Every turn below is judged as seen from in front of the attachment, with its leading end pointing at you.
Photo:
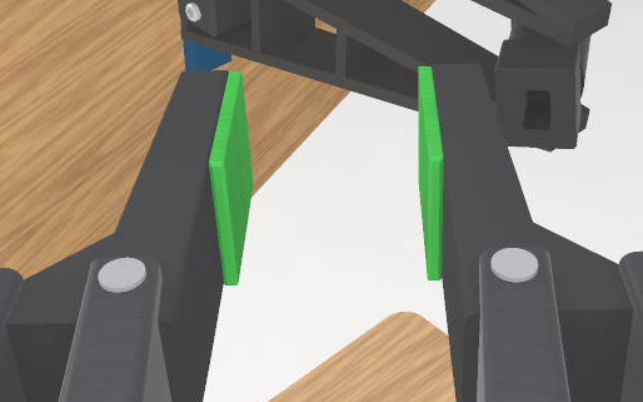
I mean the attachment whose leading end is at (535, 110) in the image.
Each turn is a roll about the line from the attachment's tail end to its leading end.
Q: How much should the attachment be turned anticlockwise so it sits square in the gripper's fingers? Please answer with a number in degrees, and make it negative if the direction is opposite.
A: -10
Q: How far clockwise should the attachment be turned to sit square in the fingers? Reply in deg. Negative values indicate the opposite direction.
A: 10
